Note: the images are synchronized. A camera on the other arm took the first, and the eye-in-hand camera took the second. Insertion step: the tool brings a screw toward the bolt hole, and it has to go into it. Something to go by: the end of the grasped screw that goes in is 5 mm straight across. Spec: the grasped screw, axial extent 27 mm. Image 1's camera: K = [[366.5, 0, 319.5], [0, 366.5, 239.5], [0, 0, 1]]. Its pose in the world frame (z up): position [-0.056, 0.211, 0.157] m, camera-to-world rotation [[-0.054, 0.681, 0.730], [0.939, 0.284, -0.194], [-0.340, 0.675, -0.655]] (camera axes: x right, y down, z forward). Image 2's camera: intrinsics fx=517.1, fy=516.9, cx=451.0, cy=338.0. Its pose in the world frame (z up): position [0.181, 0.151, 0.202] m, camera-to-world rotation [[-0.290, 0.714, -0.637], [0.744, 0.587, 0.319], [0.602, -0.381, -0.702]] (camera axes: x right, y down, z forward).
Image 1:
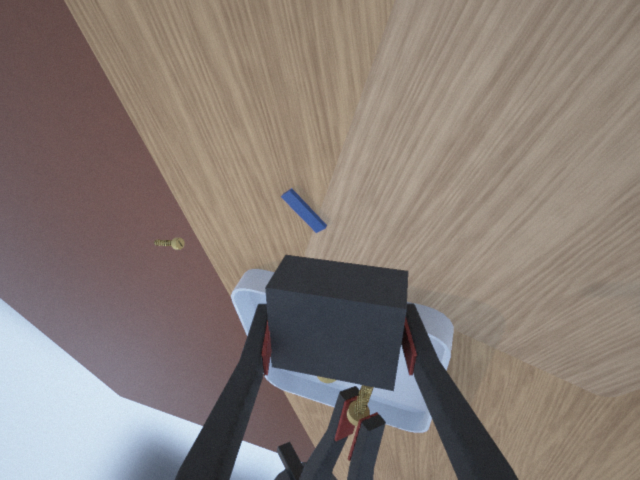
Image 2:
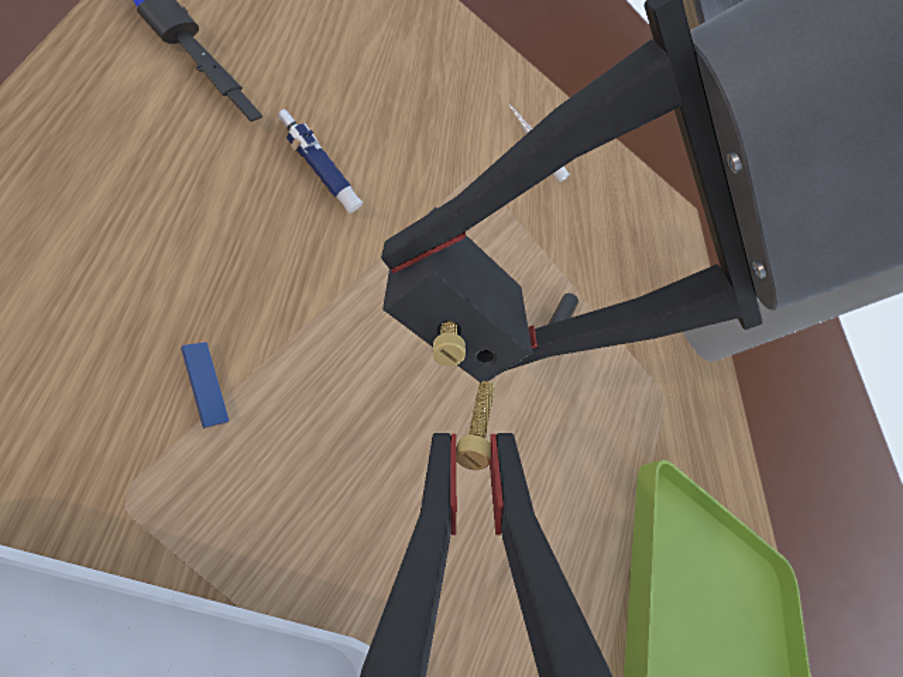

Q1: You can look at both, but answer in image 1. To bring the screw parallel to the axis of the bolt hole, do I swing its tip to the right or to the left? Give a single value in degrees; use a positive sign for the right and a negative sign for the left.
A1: -7

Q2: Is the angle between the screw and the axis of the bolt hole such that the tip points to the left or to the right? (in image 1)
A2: Right

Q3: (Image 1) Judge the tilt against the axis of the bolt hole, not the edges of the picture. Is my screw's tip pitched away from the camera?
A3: No.

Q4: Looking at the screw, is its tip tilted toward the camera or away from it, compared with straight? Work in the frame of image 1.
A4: toward
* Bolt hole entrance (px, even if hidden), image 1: (370, 361)
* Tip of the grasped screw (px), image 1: (368, 383)
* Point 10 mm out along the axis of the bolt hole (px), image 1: (368, 379)
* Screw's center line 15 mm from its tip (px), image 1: (362, 402)
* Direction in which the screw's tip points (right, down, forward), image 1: [0.10, -0.78, -0.62]
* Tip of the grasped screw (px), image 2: (486, 386)
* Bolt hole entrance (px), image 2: (485, 358)
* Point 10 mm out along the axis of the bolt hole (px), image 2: (486, 380)
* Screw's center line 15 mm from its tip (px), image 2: (479, 424)
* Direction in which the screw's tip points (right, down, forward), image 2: [0.19, -0.65, 0.73]
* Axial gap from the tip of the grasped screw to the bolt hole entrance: 12 mm
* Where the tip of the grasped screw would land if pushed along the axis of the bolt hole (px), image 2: (484, 358)
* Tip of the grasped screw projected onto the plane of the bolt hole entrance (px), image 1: (370, 361)
